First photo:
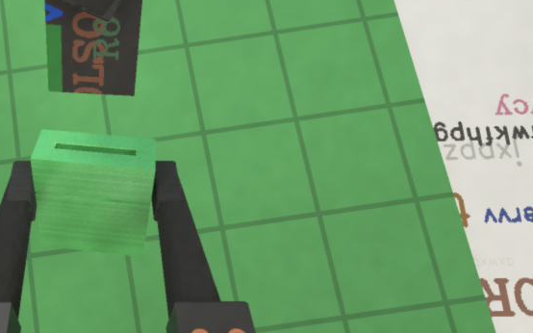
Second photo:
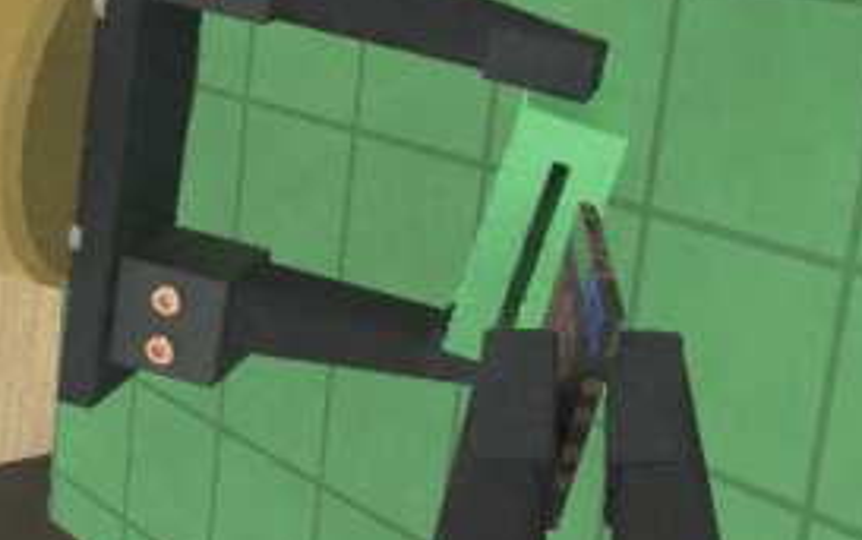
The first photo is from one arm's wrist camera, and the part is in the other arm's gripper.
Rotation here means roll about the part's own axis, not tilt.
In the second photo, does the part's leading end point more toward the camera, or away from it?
Away
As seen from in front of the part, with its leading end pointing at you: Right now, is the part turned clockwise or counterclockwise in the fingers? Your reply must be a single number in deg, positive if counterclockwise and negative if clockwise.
15
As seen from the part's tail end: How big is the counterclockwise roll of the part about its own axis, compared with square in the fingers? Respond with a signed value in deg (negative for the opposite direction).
-15
